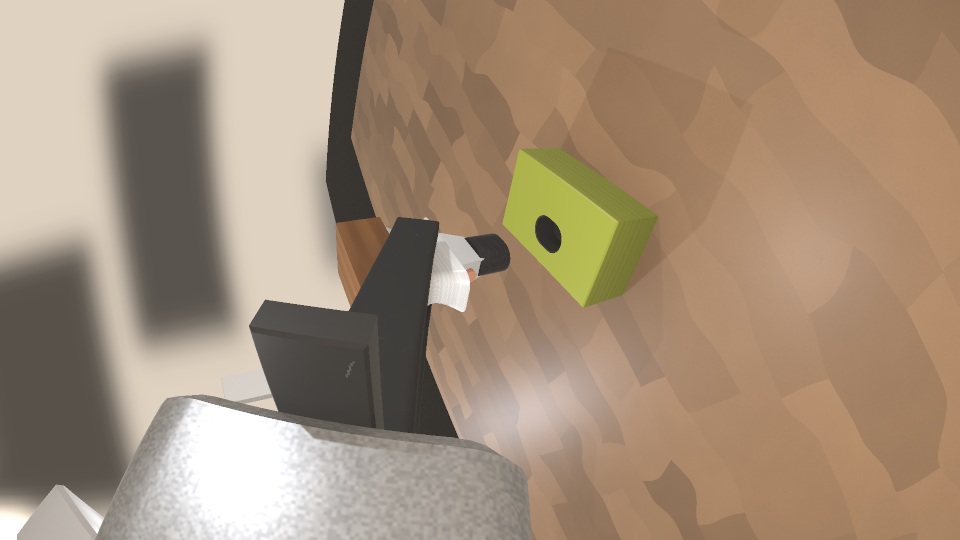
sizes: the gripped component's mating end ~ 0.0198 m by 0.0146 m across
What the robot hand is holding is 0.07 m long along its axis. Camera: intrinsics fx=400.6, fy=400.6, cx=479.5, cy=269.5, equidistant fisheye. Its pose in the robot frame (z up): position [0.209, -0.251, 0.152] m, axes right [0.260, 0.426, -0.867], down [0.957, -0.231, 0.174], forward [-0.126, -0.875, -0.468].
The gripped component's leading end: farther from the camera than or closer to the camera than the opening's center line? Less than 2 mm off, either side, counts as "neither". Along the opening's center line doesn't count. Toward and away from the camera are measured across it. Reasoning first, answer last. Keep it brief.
Leading end at (499, 251), opening at (547, 234)
Gap along the axis ≈ 27.6 mm
Pushed straight in, it lands at (545, 243)
Its miss has a component of 3.5 px farther from the camera
Scale that way ≈ 1.24 px/mm
Offset = 3.5 / 1.24 = 2.8 mm
=> Farther

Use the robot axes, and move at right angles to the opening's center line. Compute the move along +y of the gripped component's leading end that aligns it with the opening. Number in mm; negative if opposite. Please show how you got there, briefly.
Move down in the image ≈ -4.5 mm, along [0.98, -0.20, 0.00]
Move farther from the camera ≈ -2.8 mm, along [-0.20, -0.98, 0.00]
y: -4.5 × -0.2 + -2.8 × -0.98 = 3.6 mm
=> 3.6

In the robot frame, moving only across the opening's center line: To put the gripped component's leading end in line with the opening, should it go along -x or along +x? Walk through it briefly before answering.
Move down in the image ≈ -4.5 mm, along [0.98, -0.20, 0.00]
Move farther from the camera ≈ -2.8 mm, along [-0.20, -0.98, 0.00]
x: -4.5 × 0.98 + -2.8 × -0.2 = -3.8 mm
=> -x

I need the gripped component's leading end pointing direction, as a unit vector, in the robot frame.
[0.00, 0.00, -1.00]

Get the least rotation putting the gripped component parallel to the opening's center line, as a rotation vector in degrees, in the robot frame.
[0, 0, 0]

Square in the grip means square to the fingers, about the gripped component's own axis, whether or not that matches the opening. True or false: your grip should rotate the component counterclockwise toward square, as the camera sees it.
True

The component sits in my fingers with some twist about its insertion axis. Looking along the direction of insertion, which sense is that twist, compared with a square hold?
Clockwise

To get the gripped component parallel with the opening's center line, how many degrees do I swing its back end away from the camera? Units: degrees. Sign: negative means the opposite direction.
0

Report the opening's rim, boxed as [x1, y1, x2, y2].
[535, 216, 560, 252]

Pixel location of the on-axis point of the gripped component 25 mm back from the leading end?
(450, 260)

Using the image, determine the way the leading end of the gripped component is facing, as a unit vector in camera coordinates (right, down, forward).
[0.87, -0.17, 0.47]

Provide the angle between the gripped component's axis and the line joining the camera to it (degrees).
59

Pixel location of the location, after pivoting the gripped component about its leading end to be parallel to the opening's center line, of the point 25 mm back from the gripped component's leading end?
(450, 260)

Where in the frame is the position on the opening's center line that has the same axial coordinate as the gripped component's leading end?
(500, 241)
